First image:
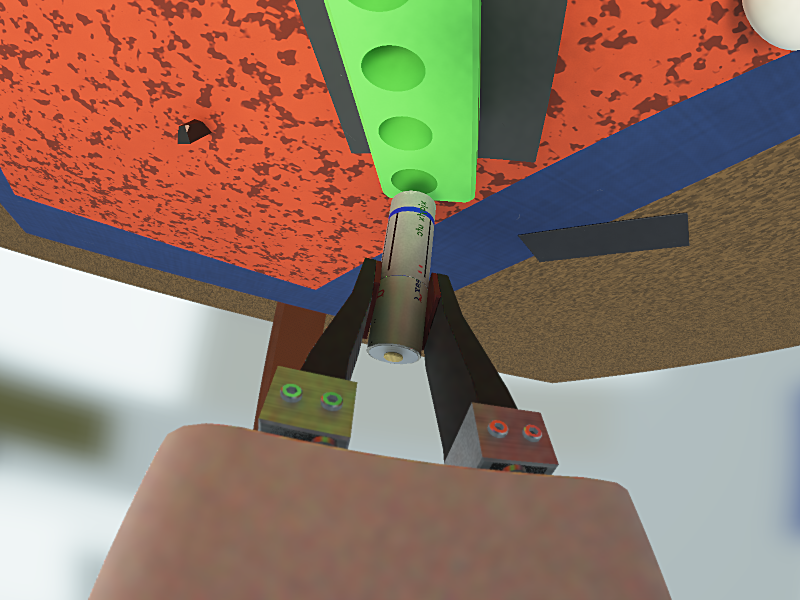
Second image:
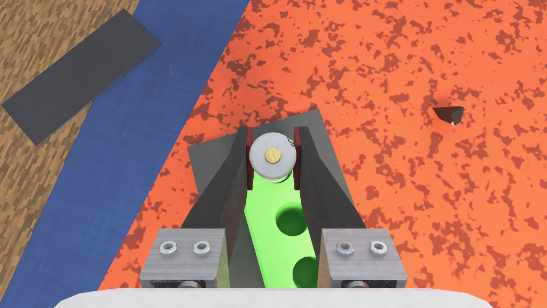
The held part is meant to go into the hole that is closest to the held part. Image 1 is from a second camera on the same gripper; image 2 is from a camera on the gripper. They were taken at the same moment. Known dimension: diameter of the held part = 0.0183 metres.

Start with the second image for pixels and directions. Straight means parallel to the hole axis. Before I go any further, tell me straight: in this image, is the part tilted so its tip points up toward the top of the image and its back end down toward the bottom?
Yes
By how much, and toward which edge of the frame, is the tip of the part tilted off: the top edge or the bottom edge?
10° toward the top edge
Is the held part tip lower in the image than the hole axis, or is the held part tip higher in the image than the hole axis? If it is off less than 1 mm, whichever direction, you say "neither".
Lower
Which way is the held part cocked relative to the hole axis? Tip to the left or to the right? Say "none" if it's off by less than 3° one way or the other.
none
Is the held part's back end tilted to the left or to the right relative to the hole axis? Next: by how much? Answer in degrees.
1° right
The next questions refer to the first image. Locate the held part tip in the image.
[413, 205]
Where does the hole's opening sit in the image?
[414, 182]
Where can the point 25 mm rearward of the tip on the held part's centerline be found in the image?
[406, 255]
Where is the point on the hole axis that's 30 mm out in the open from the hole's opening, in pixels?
[405, 245]
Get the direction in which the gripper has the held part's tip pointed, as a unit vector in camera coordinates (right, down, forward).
[0.12, -0.88, 0.47]
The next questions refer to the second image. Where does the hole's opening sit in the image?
[276, 167]
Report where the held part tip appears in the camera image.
[274, 166]
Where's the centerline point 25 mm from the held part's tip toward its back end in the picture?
[274, 163]
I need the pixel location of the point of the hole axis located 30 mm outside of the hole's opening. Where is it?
[274, 153]
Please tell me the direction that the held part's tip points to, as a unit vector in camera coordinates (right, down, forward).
[0.01, 0.10, 0.99]
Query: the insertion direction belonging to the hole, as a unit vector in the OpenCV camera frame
[0.03, 0.28, 0.96]
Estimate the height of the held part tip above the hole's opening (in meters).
0.0128
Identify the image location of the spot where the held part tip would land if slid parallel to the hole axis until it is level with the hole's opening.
[275, 171]
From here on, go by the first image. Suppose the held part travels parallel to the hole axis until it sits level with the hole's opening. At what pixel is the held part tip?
[417, 179]
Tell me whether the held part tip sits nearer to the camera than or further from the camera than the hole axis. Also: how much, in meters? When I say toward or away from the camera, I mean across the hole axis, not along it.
0.0027 m nearer
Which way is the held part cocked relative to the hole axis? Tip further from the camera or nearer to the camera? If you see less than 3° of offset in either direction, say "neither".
Further
